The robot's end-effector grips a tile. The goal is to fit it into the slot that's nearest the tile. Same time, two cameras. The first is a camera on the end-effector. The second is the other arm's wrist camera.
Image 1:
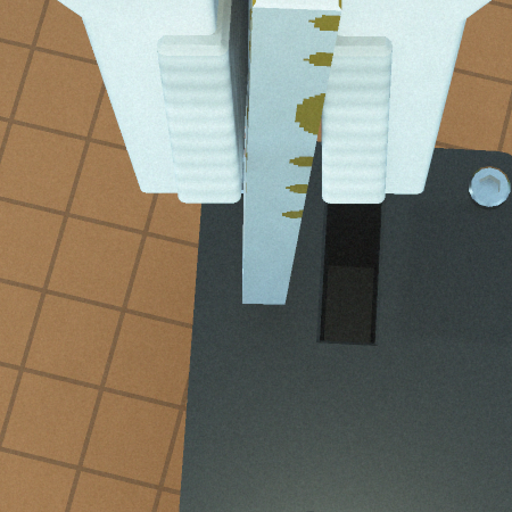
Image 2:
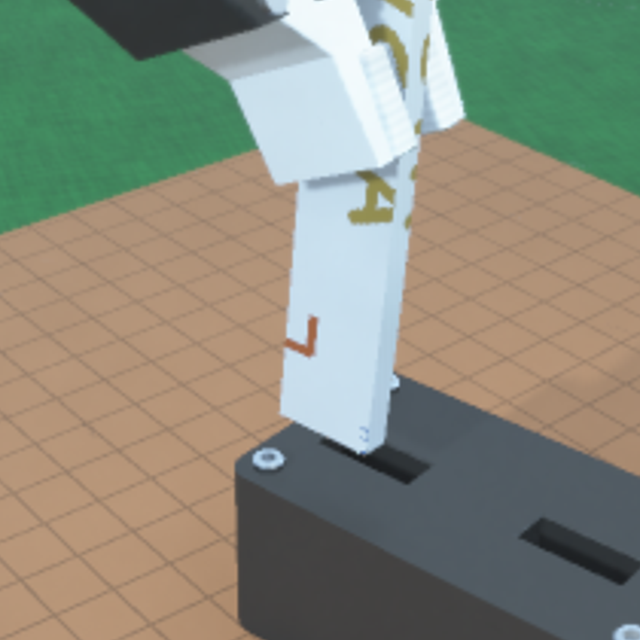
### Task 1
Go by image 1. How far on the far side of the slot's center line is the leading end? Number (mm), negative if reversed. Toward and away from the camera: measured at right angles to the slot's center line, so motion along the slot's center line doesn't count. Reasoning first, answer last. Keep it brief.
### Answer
Image 1: leading end at x=264, y=232, slot at x=351, y=267
Image 2: leading end at x=331, y=428, slot at x=374, y=452
Let g be the gap along the axis, d the offset away from image 1's camera, and s the offset to the right in image 1
s ≈ -10.9 mm
In image 1 it looks 3.6 mm out along the axis: 0.28 g + 0.95 d + 0.11 s = 3.6
In image 2 it looks 3.8 mm out along the axis: 0.82 g + 0.3 d + 0.49 s = 3.8
Solving: g = 10.4 mm, d = 2.0 mm
=> 2.0
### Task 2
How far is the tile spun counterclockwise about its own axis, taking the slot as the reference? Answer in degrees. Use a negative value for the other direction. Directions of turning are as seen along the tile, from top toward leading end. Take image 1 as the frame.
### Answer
3
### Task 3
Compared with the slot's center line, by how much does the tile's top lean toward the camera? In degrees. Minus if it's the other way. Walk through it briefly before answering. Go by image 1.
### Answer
If it were straight, the tile would be seen about 18° from end-on
It's seen about 15° from end-on
Its top leans 18 - 15 = 3° toward the camera, so its leading end points away from the camera
=> 3
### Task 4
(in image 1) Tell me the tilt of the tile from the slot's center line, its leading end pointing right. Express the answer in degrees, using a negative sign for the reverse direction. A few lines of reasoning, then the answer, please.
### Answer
Leading end at x=264, y=232
50 mm back along its center line: x=278, y=81
If it were straight, that would be at x=235, y=52
The difference has a component of 41.1 px right
At about 11.64 px/mm, that's 41.1 / 11.64 = 3.5 mm
Its top leans asin(3.5 / 50) = 4° that way, so its leading end points left
=> -4
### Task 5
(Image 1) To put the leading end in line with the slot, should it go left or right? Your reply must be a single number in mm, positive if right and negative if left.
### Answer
10.9
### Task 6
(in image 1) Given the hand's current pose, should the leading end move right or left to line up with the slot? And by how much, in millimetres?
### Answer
right, 10.9 mm
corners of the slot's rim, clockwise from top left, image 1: x=328, y=192, x=382, y=195, x=375, y=342, x=319, y=339
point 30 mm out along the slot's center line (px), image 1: x=355, y=189
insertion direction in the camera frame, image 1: [-0.01, 0.16, 0.99]
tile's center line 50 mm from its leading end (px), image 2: x=358, y=152
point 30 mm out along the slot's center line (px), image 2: x=377, y=302
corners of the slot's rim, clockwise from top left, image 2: x=317, y=440, x=343, y=423, x=432, y=464, x=406, y=483
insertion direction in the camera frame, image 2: [0.07, 0.90, 0.43]
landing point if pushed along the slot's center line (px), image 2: x=330, y=479
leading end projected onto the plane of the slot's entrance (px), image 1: x=268, y=257
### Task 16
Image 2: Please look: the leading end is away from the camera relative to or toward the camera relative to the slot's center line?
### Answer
toward
